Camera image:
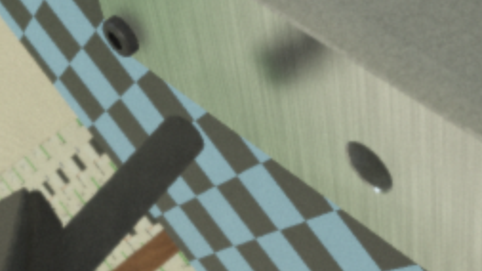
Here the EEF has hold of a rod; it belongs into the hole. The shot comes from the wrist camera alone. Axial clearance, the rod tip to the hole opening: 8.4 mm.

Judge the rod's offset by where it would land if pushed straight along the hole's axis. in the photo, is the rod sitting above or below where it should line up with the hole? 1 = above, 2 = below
1

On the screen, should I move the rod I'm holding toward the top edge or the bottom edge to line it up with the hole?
bottom

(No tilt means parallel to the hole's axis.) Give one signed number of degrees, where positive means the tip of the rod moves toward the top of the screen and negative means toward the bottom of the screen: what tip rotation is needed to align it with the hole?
-9

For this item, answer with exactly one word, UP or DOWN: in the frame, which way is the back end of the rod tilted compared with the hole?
DOWN

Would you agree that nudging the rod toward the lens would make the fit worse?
No

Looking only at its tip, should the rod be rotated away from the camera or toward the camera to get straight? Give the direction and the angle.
Toward the camera, 12°

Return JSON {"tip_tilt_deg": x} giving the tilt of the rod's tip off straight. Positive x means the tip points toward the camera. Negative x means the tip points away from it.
{"tip_tilt_deg": -12}

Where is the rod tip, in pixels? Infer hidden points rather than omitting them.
(183, 134)

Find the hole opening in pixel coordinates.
(368, 167)

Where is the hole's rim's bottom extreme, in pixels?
(387, 190)

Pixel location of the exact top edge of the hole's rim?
(349, 143)

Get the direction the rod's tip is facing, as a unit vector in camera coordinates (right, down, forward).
[0.58, -0.62, 0.53]

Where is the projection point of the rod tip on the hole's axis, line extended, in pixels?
(321, 207)

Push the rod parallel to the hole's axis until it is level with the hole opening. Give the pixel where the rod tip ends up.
(227, 100)
